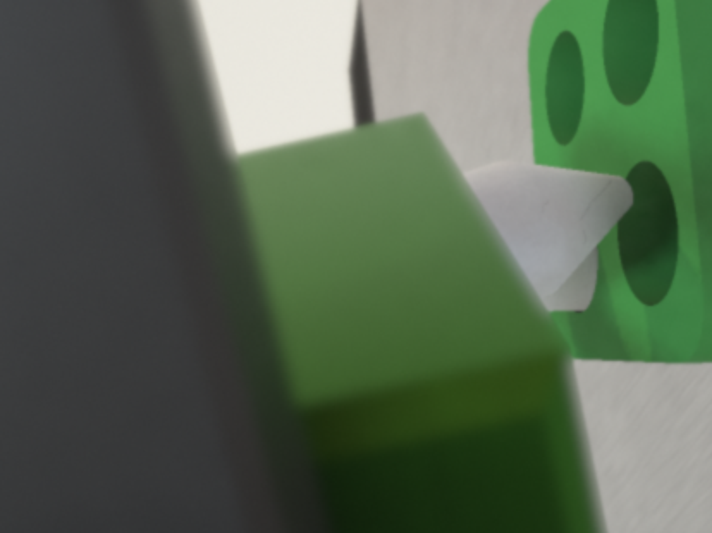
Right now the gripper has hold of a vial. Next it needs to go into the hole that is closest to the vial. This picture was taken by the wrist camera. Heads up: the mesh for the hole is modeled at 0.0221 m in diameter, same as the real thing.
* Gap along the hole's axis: 2.0 mm
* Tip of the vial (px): [621, 192]
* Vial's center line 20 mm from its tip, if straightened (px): [497, 192]
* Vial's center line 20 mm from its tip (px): [516, 230]
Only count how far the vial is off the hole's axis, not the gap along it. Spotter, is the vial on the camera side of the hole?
No
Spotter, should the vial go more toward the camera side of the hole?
Yes
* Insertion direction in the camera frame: [0.99, 0.01, 0.12]
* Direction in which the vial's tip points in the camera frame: [0.89, -0.26, 0.37]
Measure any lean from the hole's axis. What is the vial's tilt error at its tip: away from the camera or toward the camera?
The tip is off by 15° away from the camera.
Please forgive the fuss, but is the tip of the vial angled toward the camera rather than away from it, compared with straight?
No
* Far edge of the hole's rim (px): [617, 231]
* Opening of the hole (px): [645, 232]
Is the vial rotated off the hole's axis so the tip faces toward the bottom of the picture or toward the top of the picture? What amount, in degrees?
Up, 17°
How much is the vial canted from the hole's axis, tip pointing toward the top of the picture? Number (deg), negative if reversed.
17
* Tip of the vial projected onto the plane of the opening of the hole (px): [634, 192]
